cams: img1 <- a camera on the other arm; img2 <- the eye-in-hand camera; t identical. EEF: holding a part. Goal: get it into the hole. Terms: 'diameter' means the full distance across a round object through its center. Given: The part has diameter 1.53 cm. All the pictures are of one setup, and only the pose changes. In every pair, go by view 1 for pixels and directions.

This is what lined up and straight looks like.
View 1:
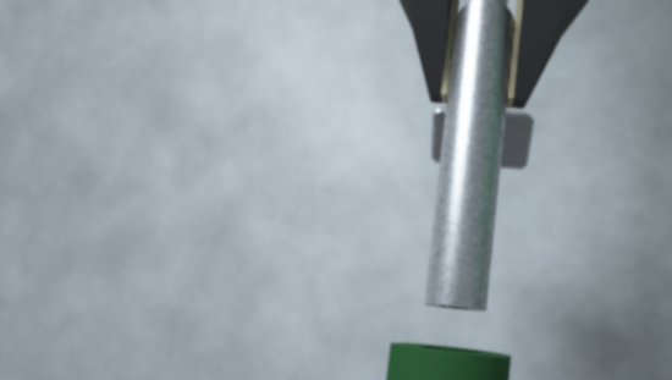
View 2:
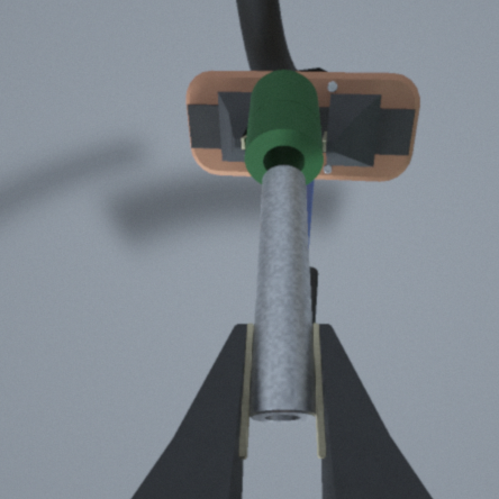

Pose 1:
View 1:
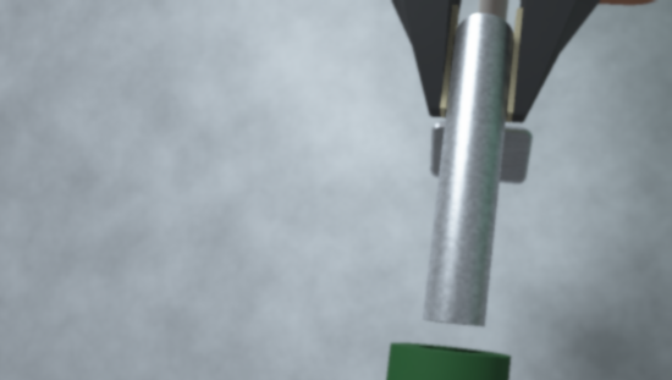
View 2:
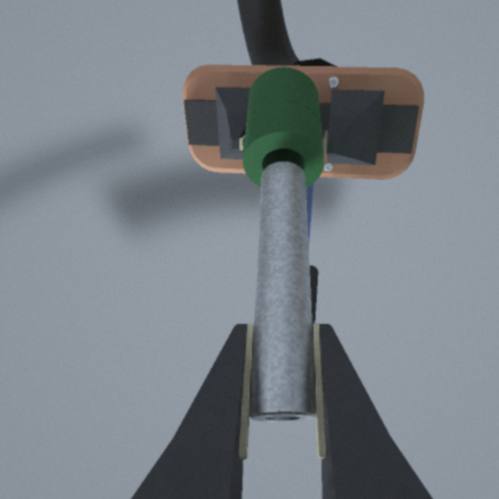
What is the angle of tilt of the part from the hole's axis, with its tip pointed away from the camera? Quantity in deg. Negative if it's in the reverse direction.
0
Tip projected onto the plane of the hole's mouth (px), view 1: (450, 349)

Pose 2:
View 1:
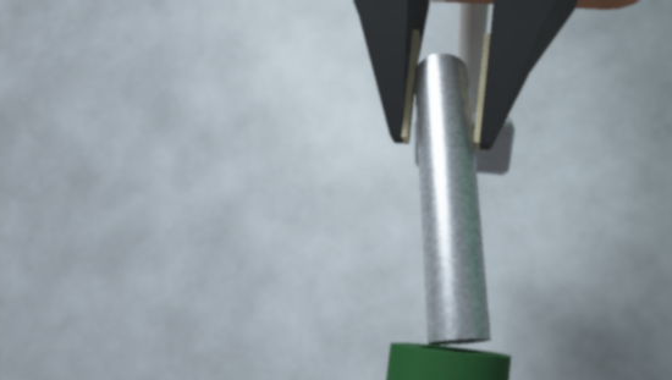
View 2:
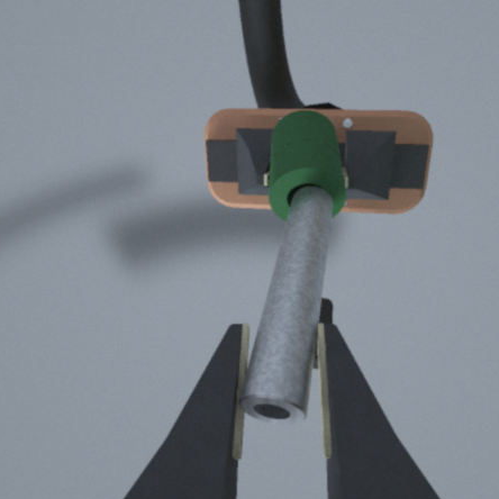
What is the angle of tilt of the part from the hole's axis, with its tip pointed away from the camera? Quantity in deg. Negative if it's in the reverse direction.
-7
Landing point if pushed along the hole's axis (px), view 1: (458, 350)

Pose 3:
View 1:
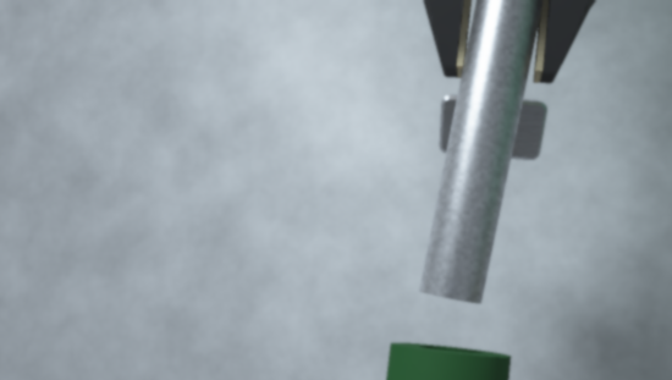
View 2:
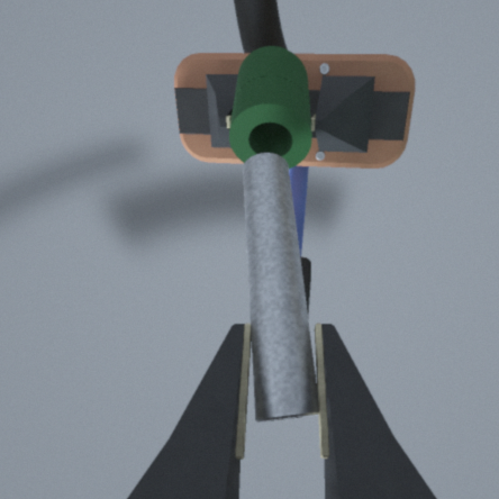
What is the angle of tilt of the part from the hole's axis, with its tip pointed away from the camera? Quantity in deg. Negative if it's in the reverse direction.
+7
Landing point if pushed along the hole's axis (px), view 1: (444, 348)

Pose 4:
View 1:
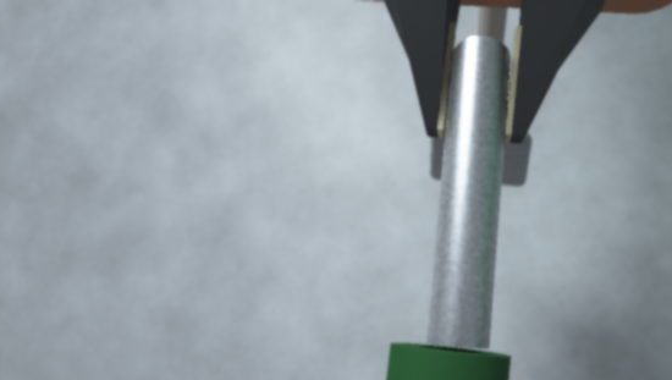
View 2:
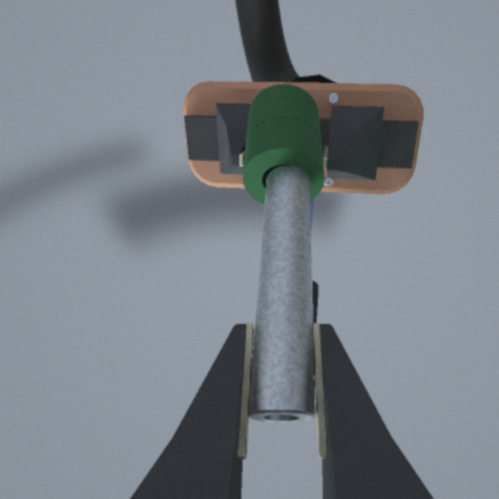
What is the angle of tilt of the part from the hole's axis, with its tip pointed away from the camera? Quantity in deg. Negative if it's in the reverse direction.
0
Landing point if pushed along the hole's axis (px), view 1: (457, 349)

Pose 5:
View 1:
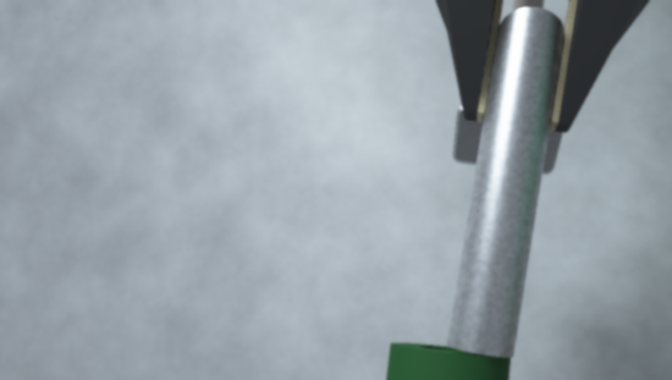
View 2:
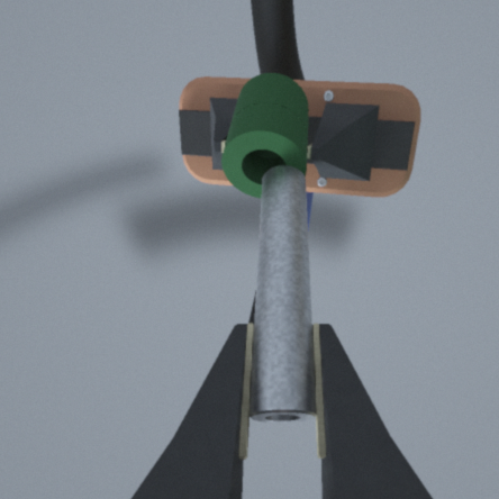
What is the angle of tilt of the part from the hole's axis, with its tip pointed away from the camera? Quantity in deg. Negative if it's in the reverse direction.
+3
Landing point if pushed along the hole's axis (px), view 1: (479, 353)
